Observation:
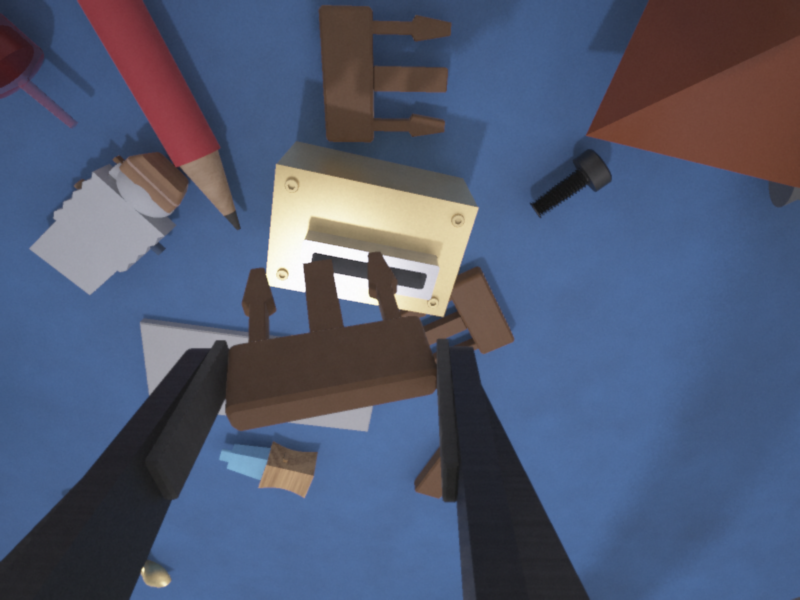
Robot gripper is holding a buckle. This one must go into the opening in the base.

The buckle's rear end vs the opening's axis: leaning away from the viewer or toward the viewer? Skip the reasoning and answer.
Away
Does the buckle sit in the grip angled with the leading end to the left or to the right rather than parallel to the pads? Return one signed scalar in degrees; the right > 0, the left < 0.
-14
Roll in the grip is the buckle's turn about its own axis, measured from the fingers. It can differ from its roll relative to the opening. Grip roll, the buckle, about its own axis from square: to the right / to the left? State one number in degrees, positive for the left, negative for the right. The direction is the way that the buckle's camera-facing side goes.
-2
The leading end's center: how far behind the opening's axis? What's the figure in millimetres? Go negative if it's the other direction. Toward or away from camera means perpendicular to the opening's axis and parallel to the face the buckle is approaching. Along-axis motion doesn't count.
-12
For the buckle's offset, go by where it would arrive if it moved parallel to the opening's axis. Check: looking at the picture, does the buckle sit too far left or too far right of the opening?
Too far left
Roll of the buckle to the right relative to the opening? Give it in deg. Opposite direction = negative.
-14
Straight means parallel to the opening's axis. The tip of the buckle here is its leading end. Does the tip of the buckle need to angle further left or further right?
Further right
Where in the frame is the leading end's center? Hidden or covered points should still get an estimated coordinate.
(318, 268)
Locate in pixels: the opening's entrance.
(369, 271)
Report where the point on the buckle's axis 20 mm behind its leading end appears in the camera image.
(326, 322)
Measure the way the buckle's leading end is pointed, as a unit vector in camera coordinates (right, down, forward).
[-0.22, -0.67, 0.71]
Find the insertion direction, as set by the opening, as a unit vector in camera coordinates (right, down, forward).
[-0.02, -0.51, 0.86]
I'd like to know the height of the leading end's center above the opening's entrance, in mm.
27 mm
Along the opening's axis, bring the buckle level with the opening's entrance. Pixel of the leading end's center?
(329, 229)
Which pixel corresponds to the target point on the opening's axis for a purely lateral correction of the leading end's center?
(365, 315)
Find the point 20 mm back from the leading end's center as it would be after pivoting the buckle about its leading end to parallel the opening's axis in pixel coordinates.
(306, 307)
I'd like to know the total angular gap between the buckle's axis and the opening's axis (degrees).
17°
